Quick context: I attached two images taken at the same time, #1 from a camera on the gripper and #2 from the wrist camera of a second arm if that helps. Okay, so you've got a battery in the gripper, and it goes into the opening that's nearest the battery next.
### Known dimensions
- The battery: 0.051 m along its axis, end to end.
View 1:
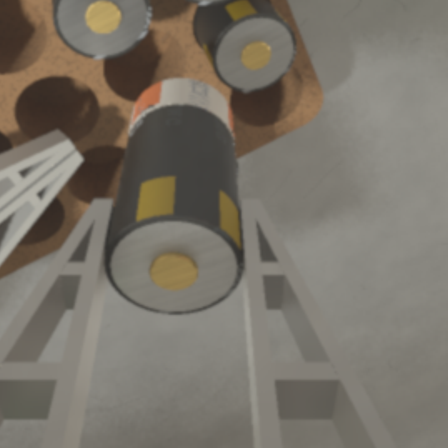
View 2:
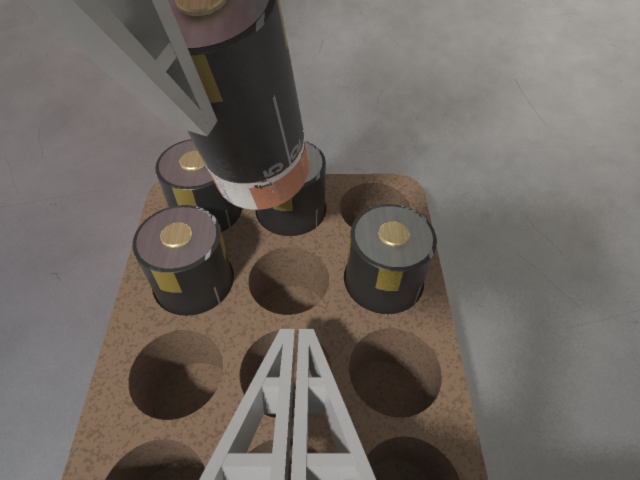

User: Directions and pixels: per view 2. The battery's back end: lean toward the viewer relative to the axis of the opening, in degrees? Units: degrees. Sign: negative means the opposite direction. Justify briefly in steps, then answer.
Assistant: If it were straight, the battery would be seen about 47° from end-on
It's seen about 37° from end-on
Its back end leans 47 - 37 = 10° toward the viewer, so its tip points away from the viewer
So: +10

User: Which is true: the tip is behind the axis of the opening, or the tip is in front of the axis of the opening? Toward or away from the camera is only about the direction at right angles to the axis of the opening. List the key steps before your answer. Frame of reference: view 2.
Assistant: View 2: tip at (262, 168), opening at (288, 279)
View 1: tip at (182, 121), opening at (145, 67)
Let g be the gap along the axis, d the offset away from view 2's camera, and s the offset to the right in view 2
s ≈ -4.8 mm
In view 2 it looks 30.3 mm out along the axis: 0.55 g + 0.84 d + 0.02 s = 30.3
In view 1 it looks 16.1 mm out along the axis: 0.49 g - 0.28 d + 0.83 s = 16.1
Solving: g = 44.9 mm, d = 6.8 mm
So: behind

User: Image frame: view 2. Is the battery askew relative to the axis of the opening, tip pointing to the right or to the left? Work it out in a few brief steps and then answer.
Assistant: Tip at (262, 168)
30 mm back along its center line: (233, 86)
If it were straight, that would be at (249, 67)
The difference has a component of 17.9 px to the left
At about 4.68 px/mm, that's 17.9 / 4.68 = 3.8 mm
Its back end leans asin(3.8 / 30) = 7° that way, so its tip points to the right
So: right
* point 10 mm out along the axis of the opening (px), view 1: (149, 81)
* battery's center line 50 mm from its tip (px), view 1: (174, 268)
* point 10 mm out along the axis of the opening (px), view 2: (287, 262)
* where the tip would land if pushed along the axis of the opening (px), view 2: (273, 263)
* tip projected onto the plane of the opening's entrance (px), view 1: (155, 45)

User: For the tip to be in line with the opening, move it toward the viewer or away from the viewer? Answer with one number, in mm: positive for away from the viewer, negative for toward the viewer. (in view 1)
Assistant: +6.6

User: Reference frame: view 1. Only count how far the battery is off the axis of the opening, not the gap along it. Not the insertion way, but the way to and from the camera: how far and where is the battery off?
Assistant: 6.6 mm too close to the camera
